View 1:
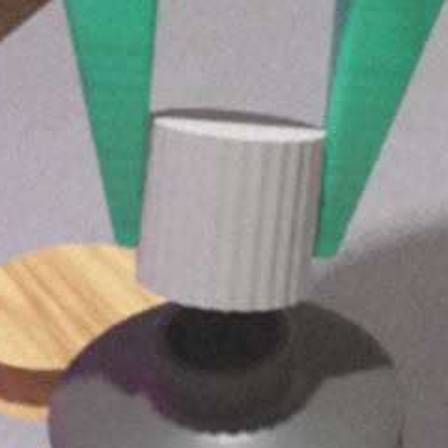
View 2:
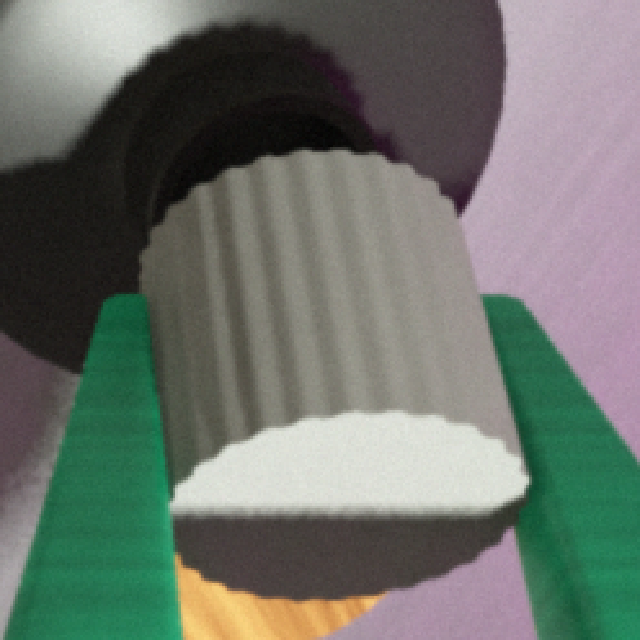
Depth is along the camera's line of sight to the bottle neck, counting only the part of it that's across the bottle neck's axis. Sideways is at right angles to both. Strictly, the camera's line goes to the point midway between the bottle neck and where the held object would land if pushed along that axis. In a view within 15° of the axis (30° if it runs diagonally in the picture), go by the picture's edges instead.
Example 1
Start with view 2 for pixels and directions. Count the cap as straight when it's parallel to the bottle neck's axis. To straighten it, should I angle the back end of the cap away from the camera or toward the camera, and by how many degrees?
Toward the camera, 10 degrees
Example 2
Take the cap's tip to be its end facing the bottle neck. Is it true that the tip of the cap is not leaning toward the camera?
No
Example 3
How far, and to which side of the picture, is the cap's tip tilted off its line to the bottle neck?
19° to the right
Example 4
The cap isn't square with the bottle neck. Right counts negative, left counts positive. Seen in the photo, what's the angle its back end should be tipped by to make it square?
-19°
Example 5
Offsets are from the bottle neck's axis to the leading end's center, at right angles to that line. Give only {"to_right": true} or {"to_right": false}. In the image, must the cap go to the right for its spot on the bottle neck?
{"to_right": true}
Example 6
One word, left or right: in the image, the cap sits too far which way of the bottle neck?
left
